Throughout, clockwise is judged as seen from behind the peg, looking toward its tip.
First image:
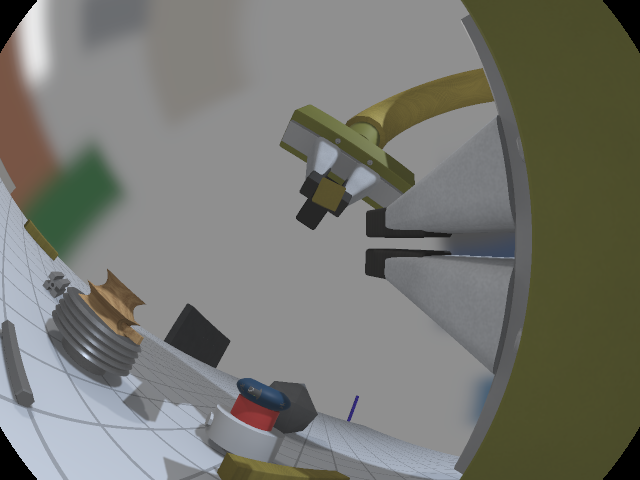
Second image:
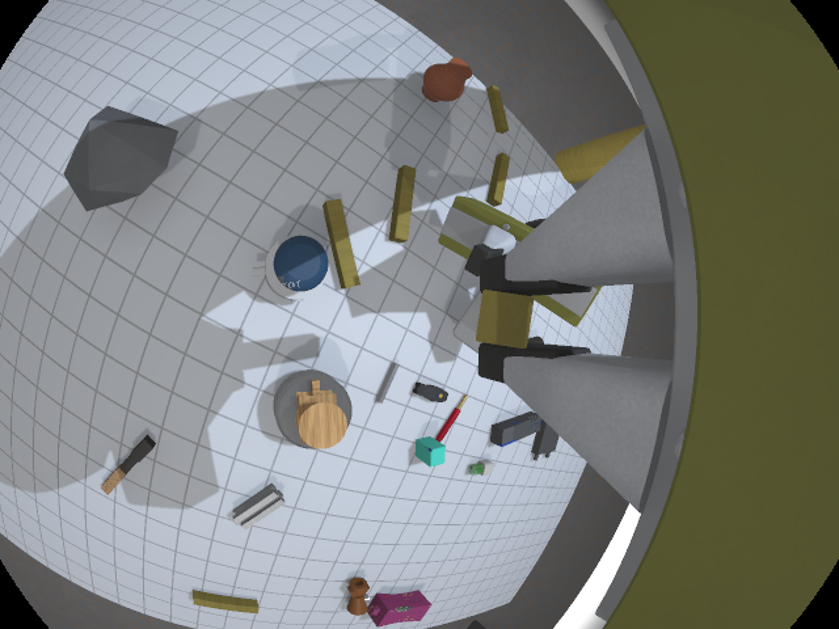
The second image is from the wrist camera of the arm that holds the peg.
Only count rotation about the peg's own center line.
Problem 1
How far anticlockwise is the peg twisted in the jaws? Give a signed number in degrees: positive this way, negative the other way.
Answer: -8
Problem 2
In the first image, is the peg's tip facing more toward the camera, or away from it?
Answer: toward
